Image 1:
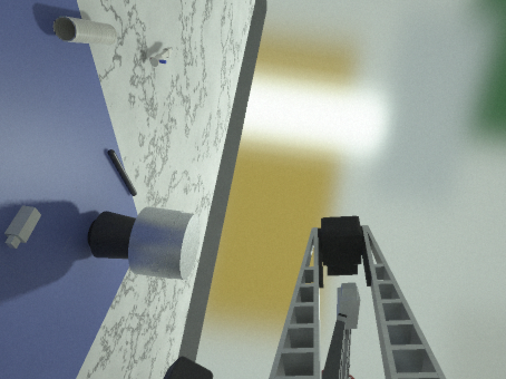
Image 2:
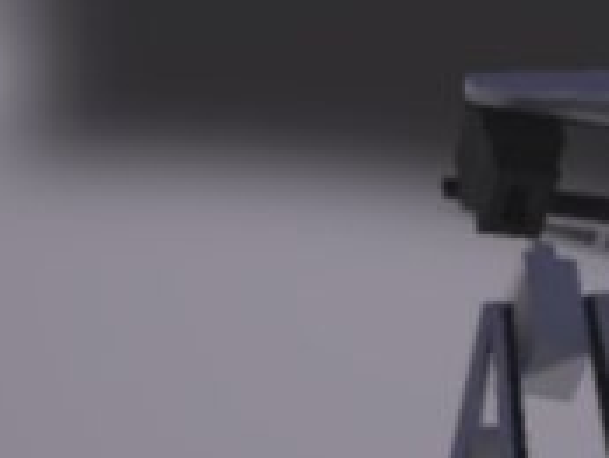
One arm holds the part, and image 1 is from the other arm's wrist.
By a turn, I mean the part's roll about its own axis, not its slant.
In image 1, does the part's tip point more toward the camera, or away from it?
Toward
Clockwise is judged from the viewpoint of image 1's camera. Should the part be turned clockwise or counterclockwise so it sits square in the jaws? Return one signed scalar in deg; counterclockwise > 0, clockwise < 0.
-21
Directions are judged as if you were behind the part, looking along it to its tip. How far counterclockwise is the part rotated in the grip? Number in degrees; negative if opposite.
-21
